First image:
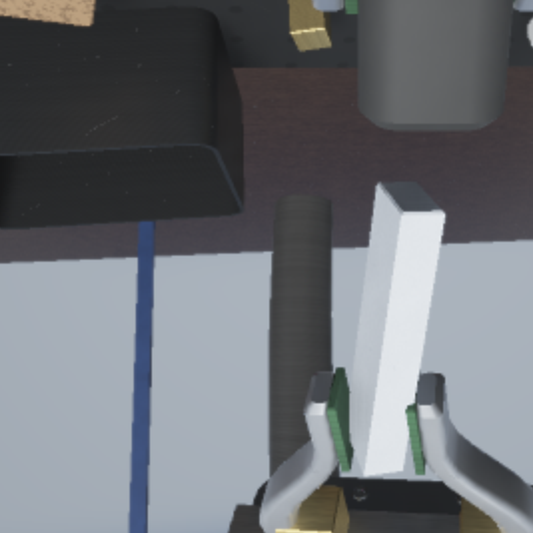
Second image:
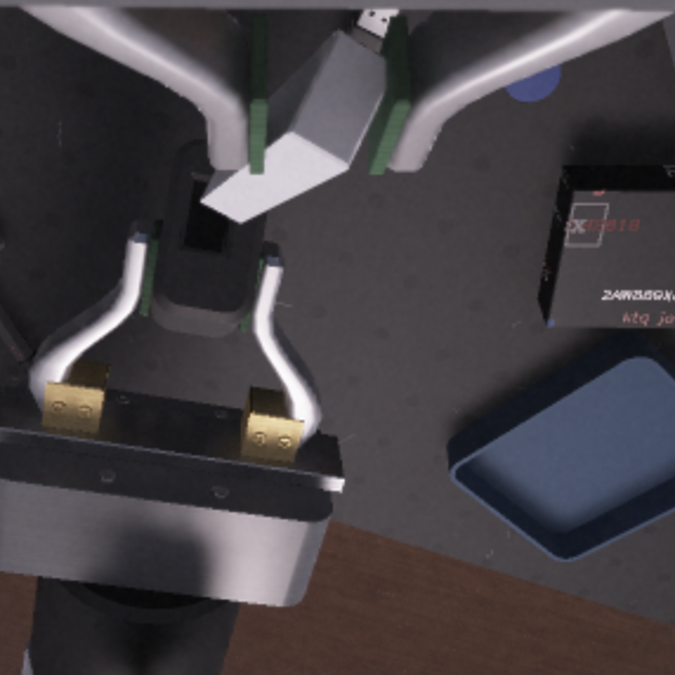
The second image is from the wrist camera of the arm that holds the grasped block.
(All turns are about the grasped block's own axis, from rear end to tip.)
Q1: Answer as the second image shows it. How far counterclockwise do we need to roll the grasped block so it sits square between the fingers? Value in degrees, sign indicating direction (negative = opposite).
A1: 27

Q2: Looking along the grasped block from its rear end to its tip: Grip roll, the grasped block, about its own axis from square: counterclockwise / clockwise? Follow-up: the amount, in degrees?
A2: clockwise, 27°
